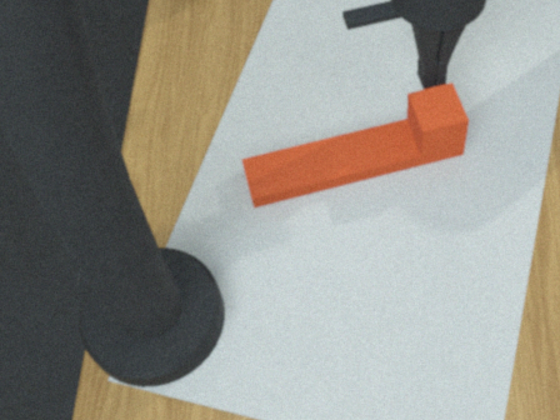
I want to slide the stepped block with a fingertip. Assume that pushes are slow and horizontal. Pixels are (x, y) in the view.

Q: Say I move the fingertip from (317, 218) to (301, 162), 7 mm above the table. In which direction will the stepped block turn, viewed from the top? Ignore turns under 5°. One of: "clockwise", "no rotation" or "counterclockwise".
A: clockwise
